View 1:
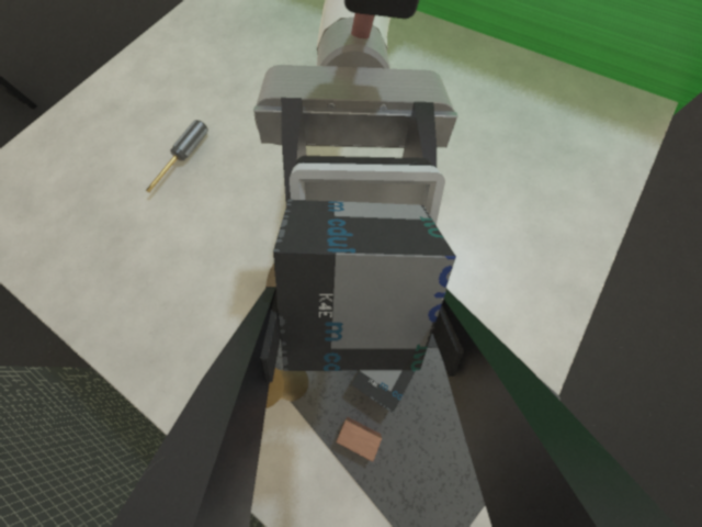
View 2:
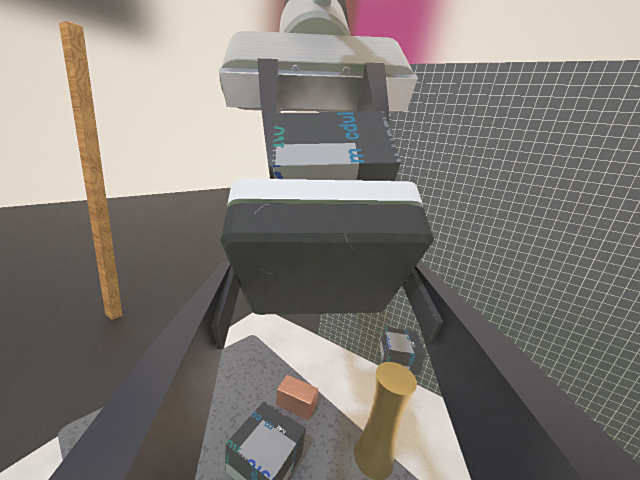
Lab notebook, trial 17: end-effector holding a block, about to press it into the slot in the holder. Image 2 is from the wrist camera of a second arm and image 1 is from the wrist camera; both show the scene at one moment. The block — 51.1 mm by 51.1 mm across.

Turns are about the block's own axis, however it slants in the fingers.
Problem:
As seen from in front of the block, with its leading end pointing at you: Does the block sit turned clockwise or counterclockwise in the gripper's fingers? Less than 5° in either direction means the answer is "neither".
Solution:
neither

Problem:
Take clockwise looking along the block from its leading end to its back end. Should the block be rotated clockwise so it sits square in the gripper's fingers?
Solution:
yes

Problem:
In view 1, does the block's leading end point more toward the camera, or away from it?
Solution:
away
